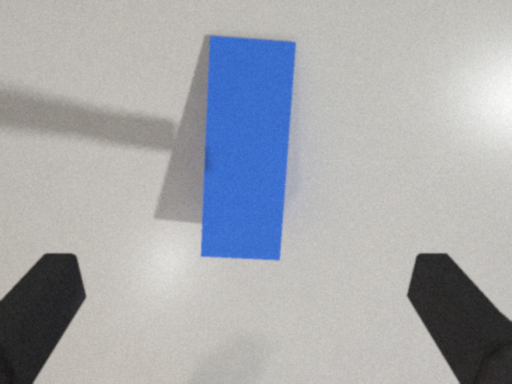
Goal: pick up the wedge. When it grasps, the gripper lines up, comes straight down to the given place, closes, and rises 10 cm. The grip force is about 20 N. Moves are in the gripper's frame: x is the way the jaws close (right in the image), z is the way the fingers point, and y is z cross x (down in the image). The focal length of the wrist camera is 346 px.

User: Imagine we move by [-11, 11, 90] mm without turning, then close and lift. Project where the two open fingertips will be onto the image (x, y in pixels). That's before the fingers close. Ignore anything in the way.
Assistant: [138, 188] and [317, 188]

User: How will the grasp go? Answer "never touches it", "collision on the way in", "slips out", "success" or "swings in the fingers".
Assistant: success
